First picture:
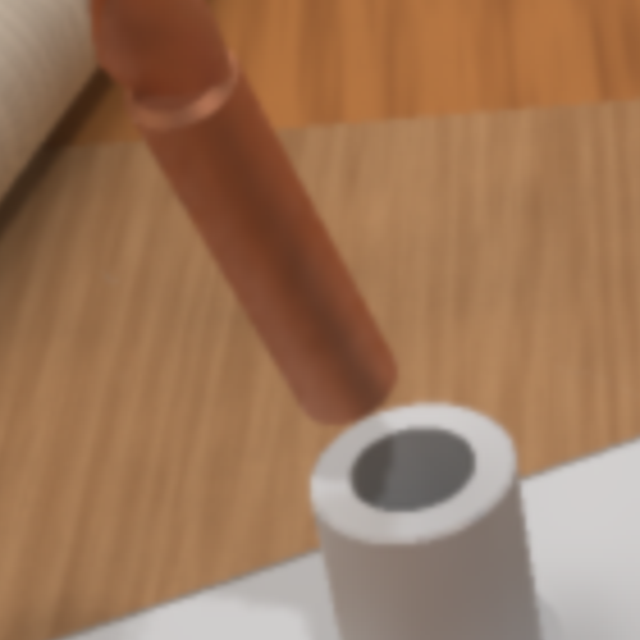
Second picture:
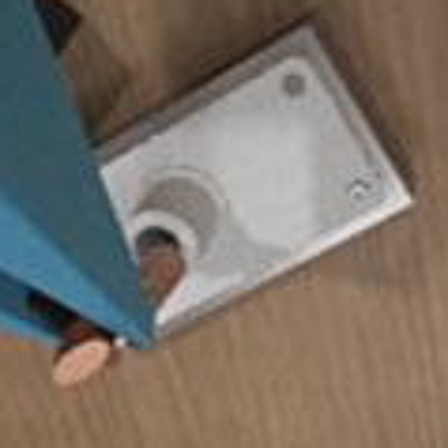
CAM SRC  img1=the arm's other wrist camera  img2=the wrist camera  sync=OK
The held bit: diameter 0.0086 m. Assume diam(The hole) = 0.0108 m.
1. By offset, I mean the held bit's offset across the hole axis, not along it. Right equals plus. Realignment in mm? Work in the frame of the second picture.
-3.9 mm

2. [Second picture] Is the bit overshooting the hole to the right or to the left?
right

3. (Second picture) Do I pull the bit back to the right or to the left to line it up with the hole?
left

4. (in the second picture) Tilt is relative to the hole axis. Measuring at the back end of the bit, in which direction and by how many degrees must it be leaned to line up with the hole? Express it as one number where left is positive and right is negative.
+8°

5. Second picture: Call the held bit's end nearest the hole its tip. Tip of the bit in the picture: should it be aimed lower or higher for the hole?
higher
